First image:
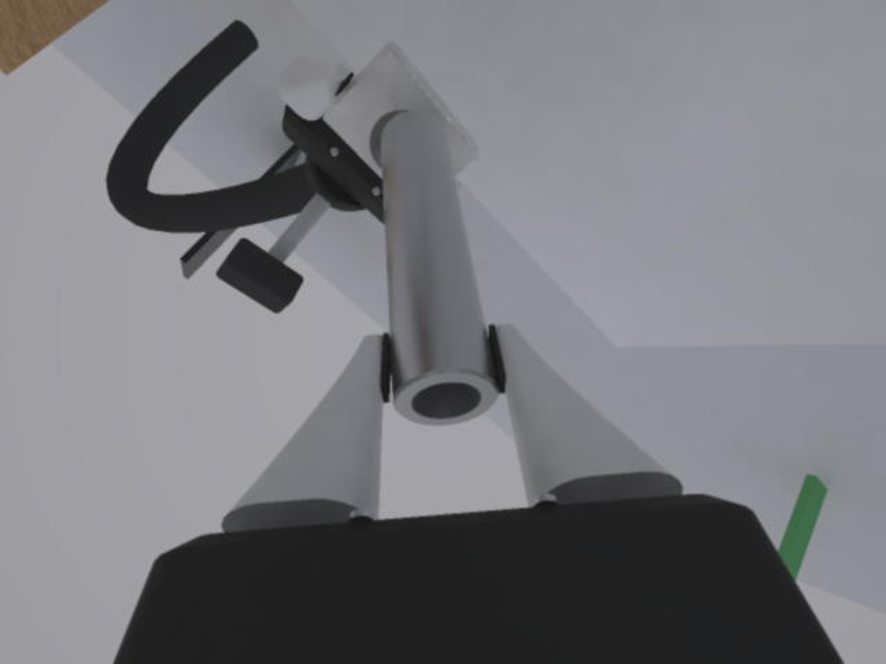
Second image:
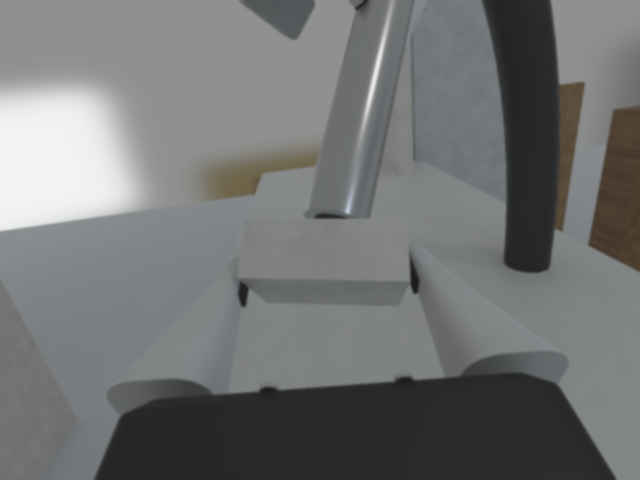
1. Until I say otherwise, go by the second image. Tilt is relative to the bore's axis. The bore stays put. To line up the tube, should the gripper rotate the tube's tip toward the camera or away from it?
Rotate the tip 7° toward the camera.

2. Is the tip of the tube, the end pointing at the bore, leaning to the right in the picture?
No

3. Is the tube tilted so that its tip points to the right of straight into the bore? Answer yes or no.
no

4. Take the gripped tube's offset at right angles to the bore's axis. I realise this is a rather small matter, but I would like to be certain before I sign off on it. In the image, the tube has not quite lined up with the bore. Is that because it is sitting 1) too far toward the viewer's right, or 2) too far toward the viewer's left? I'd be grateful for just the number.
1

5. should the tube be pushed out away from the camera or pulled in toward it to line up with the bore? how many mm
pulled in toward the camera, 7.0 mm

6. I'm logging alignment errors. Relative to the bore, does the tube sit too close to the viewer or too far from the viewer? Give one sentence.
It sits too far from the viewer.

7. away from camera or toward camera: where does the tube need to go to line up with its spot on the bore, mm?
toward camera, 7.0 mm
